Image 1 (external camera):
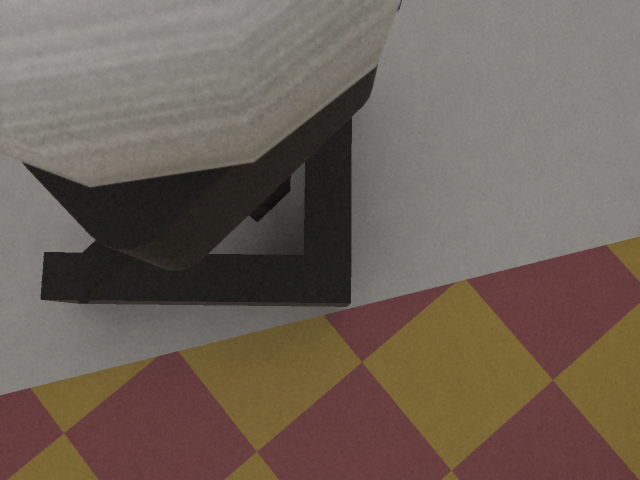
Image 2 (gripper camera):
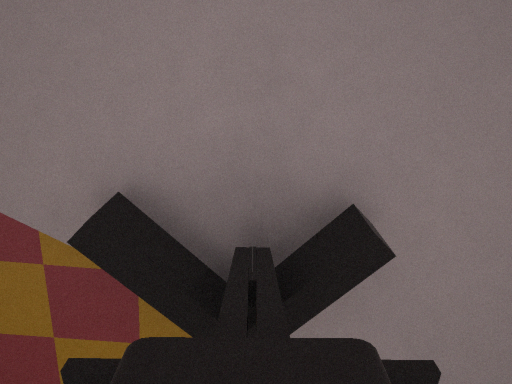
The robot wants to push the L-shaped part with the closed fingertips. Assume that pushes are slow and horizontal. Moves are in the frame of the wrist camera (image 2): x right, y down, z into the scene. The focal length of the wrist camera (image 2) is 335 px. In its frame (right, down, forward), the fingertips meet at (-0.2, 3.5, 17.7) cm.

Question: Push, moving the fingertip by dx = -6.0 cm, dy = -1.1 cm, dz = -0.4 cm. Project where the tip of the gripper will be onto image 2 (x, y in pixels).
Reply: (136, 238)

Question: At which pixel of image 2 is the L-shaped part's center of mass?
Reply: (235, 280)

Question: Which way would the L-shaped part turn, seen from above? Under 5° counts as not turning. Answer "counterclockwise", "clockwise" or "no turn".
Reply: counterclockwise
